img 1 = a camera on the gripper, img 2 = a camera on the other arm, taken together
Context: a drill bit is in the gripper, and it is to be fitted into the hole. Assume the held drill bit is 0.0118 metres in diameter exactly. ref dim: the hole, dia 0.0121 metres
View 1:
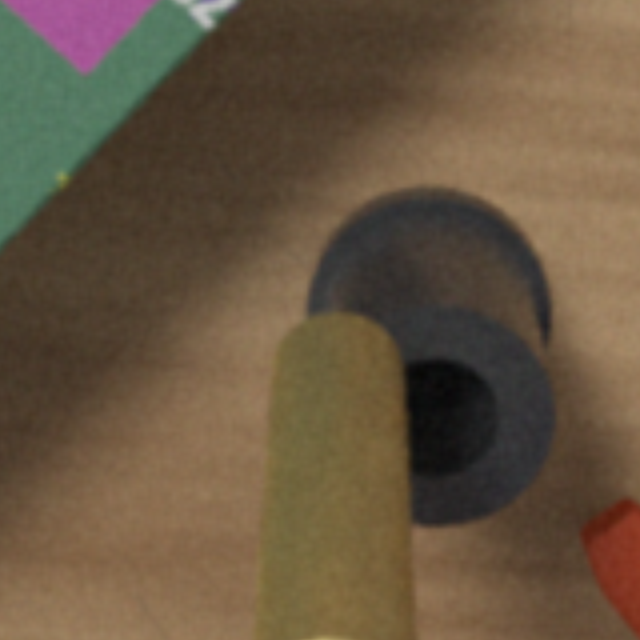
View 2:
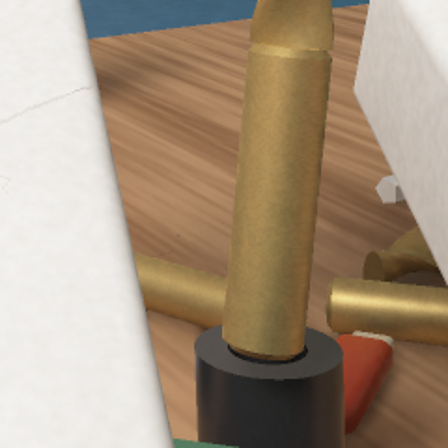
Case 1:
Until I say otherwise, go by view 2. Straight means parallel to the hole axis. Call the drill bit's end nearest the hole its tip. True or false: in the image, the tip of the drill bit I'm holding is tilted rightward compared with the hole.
False
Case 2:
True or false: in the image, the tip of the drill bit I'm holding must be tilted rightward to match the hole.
True
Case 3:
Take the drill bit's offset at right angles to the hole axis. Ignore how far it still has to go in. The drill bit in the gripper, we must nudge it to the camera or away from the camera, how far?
Away from the camera, 11.6 mm.
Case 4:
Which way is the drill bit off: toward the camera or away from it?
Toward the camera, 11.6 mm.
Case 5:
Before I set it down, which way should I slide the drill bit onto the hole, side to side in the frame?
Right
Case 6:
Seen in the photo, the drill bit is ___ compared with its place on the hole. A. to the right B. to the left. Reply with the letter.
B
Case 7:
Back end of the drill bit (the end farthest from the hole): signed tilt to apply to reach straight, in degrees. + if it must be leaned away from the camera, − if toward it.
-6°
